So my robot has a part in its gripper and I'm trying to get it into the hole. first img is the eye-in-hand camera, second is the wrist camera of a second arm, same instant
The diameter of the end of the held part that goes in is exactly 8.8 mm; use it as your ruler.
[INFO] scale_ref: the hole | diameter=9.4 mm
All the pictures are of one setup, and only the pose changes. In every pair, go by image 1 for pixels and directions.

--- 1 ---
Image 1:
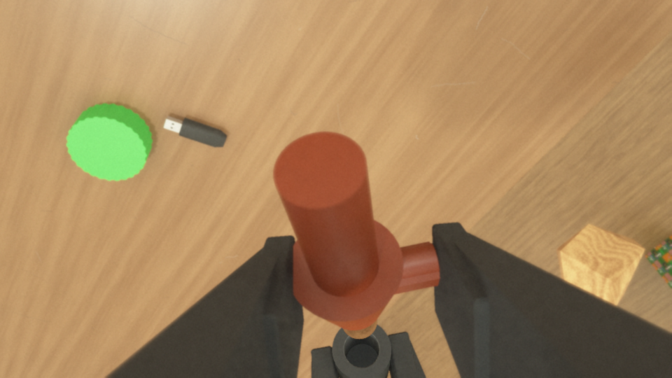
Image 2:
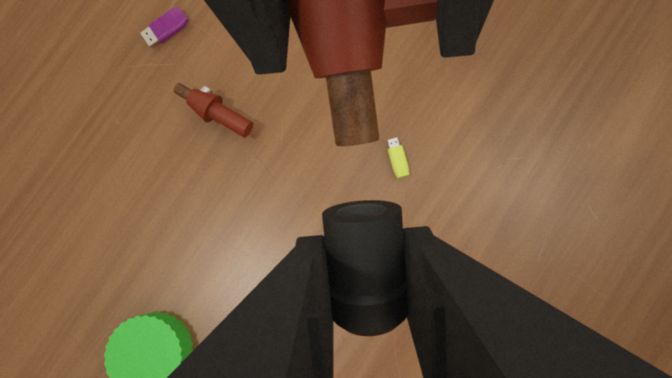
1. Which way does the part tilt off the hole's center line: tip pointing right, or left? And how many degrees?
right, 4°

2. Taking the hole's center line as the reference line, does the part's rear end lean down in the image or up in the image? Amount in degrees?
up, 2°

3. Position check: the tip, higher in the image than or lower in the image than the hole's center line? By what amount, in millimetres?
higher, 3.4 mm

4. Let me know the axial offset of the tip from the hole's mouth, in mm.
13.0 mm

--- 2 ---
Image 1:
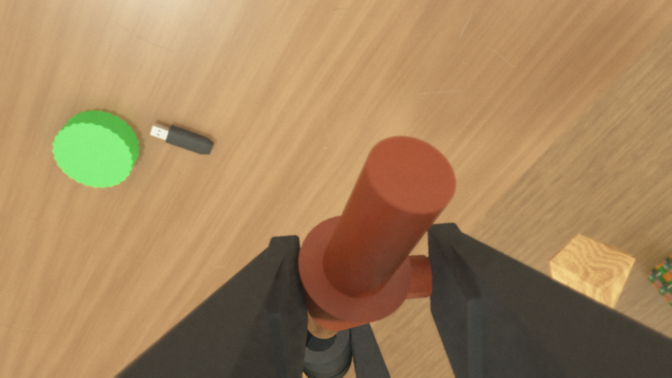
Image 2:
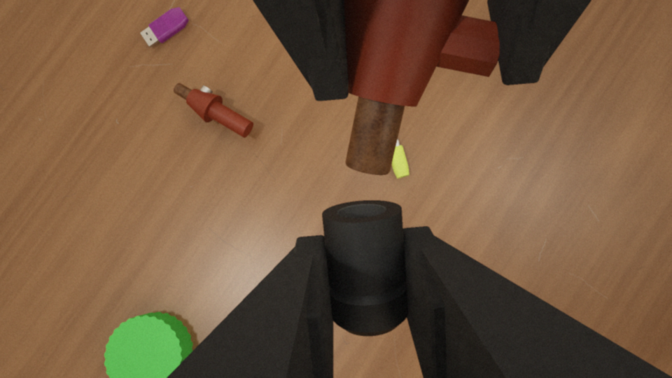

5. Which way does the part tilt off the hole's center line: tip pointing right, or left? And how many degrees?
left, 15°

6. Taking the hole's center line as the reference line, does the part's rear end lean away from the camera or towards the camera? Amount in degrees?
towards, 5°

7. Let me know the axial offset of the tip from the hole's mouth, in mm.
8.3 mm
